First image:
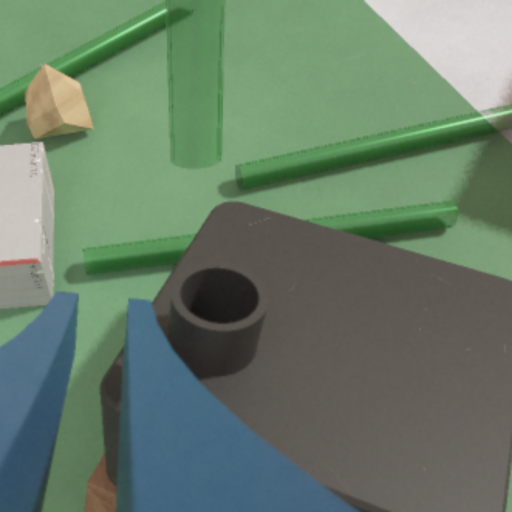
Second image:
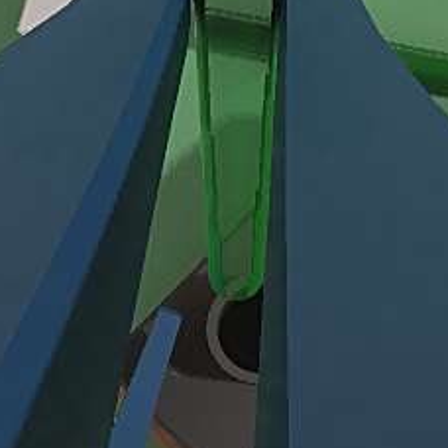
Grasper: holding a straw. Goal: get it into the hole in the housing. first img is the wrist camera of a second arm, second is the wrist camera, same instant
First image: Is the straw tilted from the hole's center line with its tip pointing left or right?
right

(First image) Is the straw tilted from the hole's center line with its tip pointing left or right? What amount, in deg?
right, 6 deg

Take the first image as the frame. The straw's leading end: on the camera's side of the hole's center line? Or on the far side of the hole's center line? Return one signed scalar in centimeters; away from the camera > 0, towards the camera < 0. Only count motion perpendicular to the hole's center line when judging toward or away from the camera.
0.4

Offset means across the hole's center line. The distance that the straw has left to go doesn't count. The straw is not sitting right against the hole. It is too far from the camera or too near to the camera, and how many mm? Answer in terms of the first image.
Too far from the camera, by 4 mm.

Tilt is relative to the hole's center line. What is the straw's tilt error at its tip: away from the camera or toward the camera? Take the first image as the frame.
The tip is off by 11° toward the camera.

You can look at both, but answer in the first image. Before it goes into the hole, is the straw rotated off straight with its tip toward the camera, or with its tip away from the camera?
It's rotated with its tip toward the camera.

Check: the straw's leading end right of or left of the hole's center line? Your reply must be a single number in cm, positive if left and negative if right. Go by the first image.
0.7

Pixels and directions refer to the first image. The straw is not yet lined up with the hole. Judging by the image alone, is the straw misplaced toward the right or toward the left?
Toward the left
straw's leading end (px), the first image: (195, 158)
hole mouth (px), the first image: (219, 294)
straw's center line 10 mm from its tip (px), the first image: (195, 91)
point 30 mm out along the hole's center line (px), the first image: (242, 147)
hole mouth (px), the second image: (261, 328)
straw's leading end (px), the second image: (236, 274)
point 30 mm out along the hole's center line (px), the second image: (266, 317)
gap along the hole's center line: 2.5 cm
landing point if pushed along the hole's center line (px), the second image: (235, 288)
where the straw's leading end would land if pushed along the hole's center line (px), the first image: (185, 276)

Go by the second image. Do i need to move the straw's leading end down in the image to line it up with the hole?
yes
